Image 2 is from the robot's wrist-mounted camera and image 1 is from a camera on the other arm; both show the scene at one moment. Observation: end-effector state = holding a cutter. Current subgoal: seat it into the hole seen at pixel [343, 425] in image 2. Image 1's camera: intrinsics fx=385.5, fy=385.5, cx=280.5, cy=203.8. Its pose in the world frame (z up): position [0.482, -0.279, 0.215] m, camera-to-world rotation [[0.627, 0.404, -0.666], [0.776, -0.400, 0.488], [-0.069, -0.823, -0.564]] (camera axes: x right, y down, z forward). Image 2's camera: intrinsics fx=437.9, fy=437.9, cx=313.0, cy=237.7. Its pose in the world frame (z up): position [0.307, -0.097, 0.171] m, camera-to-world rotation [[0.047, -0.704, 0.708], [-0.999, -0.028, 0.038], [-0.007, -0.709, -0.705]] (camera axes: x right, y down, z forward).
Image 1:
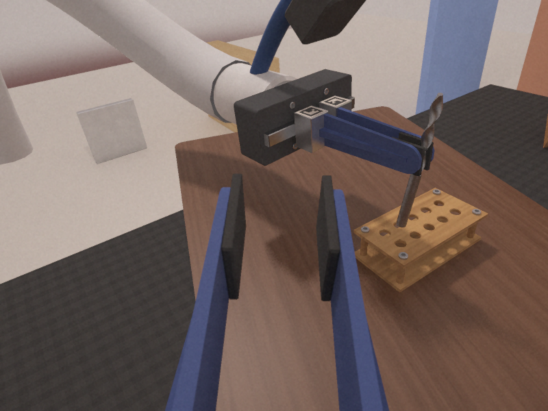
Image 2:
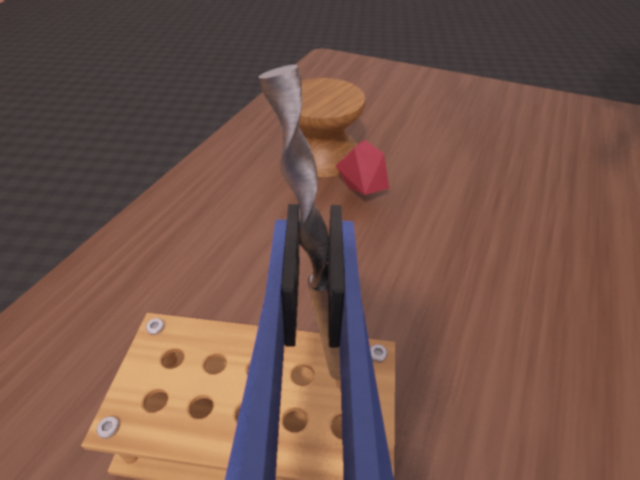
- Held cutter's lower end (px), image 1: (400, 225)
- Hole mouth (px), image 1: (384, 232)
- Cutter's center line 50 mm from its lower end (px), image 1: (421, 155)
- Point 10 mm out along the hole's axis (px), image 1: (386, 221)
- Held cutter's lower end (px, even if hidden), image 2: (340, 371)
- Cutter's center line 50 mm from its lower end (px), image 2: (313, 240)
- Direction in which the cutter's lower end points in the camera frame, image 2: [0.15, 0.75, 0.65]
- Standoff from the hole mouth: 11.6 mm
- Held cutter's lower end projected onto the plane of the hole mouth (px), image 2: (339, 390)
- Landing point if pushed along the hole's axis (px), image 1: (398, 239)
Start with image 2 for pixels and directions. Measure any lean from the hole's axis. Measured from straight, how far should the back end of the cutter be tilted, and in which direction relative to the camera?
3°, toward the camera
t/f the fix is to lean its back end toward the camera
true
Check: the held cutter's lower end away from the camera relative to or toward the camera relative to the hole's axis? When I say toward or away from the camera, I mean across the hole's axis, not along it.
Away
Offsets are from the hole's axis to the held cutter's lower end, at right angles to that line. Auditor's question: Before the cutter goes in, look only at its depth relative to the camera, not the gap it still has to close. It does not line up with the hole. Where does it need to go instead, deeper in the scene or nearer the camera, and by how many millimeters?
Nearer the camera, 10.5 mm
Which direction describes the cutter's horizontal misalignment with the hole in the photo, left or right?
Left
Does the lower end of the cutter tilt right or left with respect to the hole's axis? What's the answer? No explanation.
Right
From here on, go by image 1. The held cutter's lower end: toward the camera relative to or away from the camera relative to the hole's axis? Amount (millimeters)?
Toward, 4.8 mm
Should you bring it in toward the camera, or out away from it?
Out away from it
